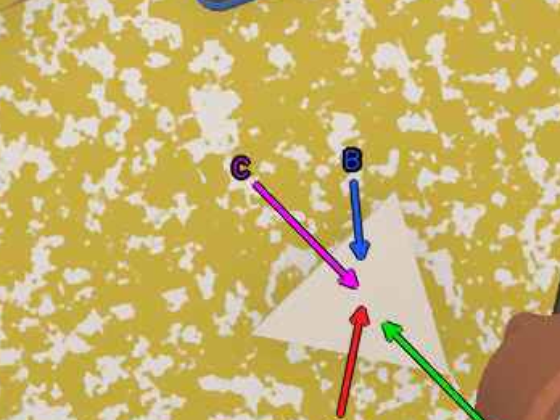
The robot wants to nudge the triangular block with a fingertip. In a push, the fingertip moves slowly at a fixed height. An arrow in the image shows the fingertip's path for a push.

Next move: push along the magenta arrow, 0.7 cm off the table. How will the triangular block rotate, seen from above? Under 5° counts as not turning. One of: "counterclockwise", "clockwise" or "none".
none
